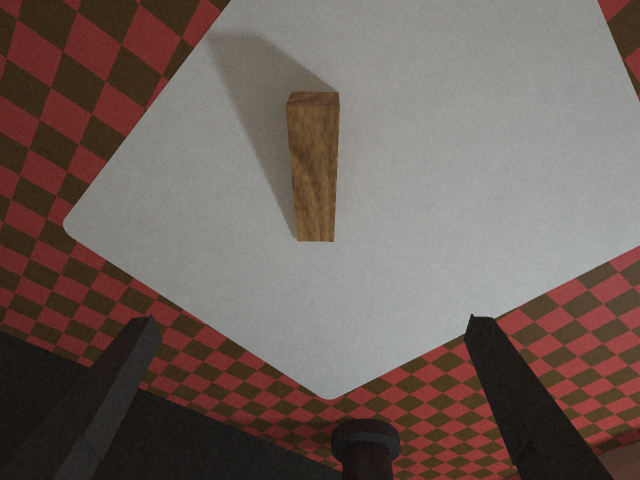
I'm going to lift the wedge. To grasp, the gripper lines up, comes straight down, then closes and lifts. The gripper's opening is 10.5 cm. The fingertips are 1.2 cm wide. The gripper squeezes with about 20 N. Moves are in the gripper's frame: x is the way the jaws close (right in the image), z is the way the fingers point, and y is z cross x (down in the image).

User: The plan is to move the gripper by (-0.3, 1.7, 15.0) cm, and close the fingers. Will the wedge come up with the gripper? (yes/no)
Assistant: yes

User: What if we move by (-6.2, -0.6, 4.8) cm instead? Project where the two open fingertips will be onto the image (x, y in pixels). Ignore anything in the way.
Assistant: (63, 236) and (293, 234)

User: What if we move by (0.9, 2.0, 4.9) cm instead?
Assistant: (229, 278) and (445, 276)

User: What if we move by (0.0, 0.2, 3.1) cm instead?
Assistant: (189, 274) and (441, 272)

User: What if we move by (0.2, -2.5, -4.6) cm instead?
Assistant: (38, 416) and (587, 421)

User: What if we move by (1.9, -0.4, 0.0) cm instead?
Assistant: (210, 319) and (529, 318)

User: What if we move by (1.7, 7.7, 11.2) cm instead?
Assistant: (272, 281) and (417, 281)
